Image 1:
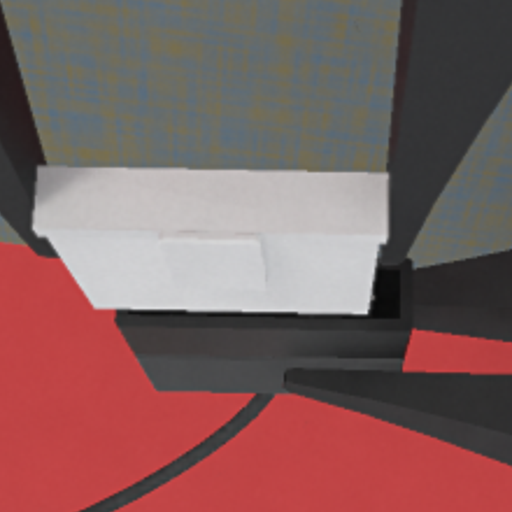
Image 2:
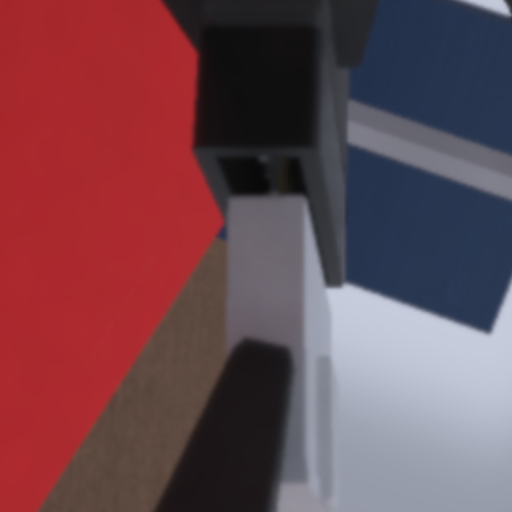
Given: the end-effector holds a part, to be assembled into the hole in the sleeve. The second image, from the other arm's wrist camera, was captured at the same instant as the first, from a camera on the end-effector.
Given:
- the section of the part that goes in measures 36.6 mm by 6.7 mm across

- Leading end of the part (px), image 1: [232, 288]
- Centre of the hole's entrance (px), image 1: [264, 292]
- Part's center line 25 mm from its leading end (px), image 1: [211, 203]
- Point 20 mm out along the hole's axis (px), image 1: [253, 223]
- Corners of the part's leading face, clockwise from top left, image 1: [98, 261], [368, 267], [367, 314], [95, 308]
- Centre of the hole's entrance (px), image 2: [281, 230]
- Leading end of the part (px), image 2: [287, 260]
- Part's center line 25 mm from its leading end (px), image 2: [287, 501]
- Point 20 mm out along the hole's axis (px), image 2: [273, 426]
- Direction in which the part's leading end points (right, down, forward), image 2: [-0.02, -0.97, 0.25]
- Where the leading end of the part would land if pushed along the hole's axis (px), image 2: [288, 244]
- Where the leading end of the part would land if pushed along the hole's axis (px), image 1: [233, 293]
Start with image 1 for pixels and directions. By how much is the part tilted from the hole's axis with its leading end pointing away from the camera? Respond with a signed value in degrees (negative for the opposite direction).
2
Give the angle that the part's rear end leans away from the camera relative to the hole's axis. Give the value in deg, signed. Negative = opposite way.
-2
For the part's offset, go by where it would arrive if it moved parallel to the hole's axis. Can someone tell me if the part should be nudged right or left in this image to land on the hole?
It should be nudged right.
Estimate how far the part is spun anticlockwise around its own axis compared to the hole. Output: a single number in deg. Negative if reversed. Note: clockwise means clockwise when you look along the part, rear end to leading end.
0
